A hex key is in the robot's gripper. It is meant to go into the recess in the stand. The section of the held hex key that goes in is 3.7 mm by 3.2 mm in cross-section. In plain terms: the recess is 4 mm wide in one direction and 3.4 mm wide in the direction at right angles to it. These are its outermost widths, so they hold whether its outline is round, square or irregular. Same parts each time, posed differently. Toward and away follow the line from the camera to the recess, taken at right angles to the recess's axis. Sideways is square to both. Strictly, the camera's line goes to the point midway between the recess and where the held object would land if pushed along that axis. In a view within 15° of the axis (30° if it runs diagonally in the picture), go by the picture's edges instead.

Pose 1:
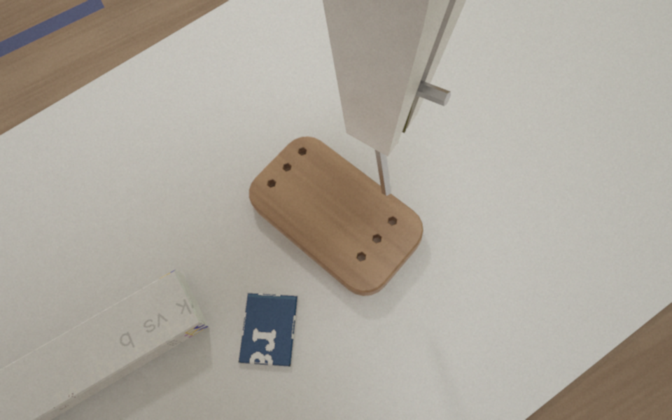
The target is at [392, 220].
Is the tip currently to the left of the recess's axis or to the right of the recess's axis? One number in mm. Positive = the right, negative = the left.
-2.8
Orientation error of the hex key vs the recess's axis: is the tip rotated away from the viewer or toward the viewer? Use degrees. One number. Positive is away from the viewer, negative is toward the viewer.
-6.8
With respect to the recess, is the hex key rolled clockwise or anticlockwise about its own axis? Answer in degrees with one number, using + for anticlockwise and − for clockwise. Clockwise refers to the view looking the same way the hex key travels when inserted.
+8.6
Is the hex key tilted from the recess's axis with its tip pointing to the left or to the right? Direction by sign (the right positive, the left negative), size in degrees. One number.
+5.1
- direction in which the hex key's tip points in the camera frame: [0.16, 0.46, 0.87]

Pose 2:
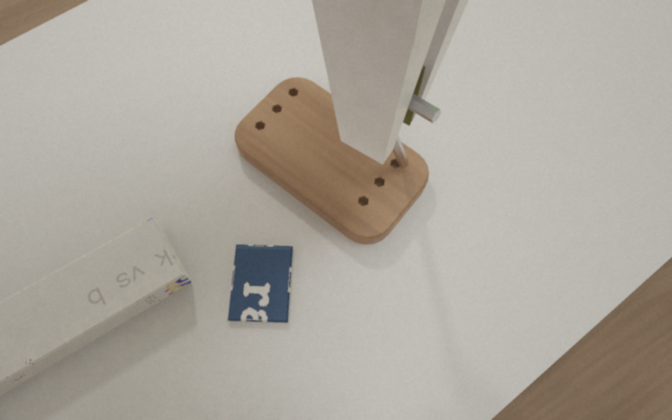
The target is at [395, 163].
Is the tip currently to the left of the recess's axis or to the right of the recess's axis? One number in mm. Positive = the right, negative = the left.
+3.0
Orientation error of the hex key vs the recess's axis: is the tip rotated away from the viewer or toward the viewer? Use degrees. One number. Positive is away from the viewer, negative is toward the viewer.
+9.6
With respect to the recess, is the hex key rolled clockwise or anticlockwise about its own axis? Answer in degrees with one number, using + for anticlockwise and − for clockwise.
-1.6
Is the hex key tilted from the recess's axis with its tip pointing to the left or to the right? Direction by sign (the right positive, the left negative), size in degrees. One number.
+14.3
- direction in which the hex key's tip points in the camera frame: [0.28, 0.28, 0.92]

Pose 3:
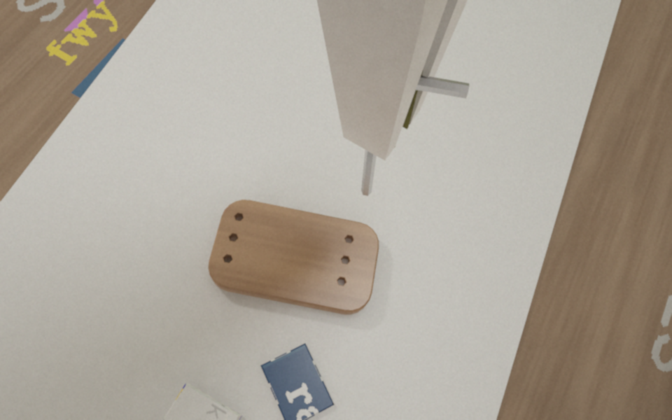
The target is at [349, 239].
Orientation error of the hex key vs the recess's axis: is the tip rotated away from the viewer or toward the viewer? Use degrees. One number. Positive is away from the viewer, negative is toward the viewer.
-2.3
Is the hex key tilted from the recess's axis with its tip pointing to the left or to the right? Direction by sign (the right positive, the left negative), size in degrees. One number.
+6.5
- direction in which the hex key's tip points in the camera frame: [0.00, 0.43, 0.90]

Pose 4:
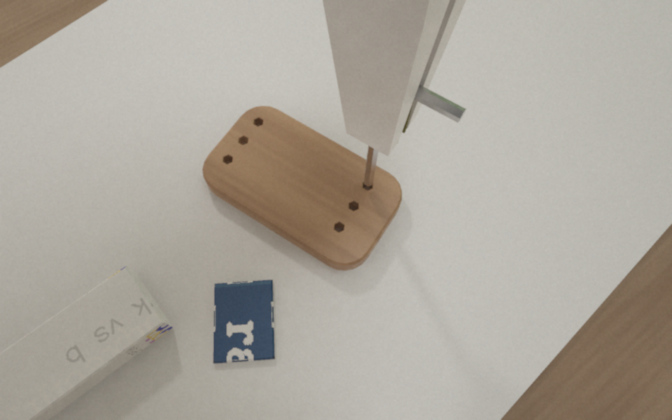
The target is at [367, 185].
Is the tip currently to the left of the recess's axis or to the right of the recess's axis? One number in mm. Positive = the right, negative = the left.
0.0
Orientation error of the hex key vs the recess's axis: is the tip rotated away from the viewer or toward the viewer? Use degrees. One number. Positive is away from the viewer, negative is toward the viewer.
0.0
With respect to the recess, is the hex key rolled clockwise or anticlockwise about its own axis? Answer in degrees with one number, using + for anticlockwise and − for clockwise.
0.0
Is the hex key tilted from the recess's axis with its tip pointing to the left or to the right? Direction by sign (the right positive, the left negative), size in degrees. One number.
0.0
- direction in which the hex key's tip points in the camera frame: [0.00, 0.38, 0.93]

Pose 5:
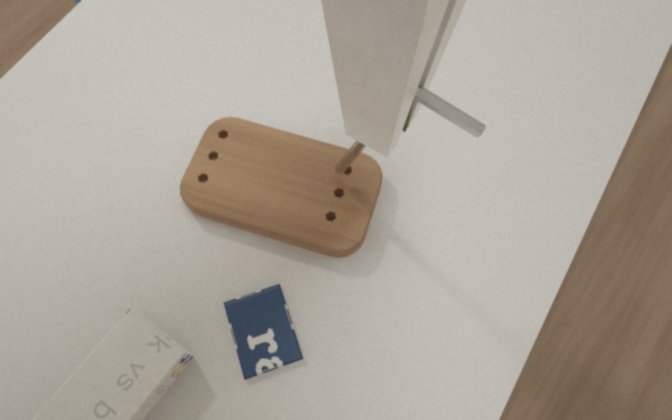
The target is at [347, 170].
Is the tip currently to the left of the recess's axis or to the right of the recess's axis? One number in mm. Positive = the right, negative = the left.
-2.8
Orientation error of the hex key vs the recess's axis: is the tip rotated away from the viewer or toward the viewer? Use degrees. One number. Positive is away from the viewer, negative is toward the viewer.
+6.0
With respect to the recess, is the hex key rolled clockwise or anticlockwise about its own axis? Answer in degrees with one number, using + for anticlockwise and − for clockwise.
-7.9
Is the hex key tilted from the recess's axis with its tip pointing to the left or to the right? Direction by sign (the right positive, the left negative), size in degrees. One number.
-15.4
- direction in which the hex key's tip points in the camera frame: [-0.27, 0.26, 0.93]
